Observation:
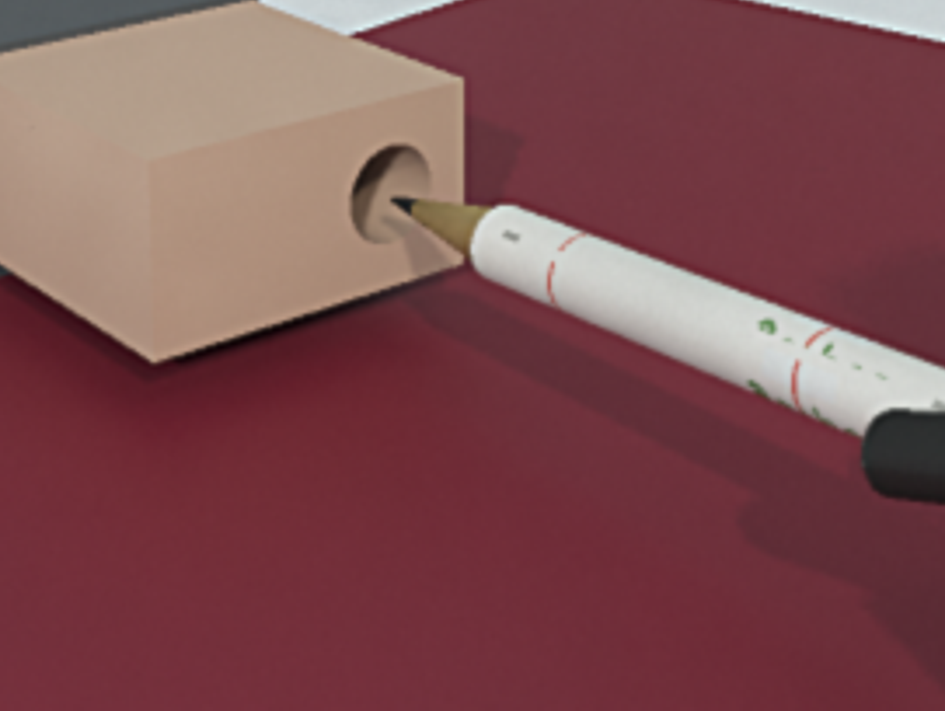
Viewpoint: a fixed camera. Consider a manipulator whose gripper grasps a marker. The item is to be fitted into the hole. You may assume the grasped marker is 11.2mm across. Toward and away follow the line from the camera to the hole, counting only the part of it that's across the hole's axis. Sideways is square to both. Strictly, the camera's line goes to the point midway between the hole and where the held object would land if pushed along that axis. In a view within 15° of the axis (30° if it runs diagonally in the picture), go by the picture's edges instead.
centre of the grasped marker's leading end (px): [394, 199]
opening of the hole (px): [391, 194]
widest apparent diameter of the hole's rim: 104 px
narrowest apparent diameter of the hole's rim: 75 px
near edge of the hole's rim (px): [356, 178]
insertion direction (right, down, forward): [-0.59, -0.18, 0.78]
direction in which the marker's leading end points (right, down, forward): [-0.58, -0.13, 0.81]
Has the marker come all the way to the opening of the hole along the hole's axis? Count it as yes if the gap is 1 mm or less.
yes
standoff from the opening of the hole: 0 mm
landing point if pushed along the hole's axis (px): [393, 199]
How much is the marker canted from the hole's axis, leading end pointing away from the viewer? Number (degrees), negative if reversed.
3
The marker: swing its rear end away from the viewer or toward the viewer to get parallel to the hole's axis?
away
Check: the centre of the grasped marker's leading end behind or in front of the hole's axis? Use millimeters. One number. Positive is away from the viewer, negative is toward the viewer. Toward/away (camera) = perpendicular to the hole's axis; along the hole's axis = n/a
1
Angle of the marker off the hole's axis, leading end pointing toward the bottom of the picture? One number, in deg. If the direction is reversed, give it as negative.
2
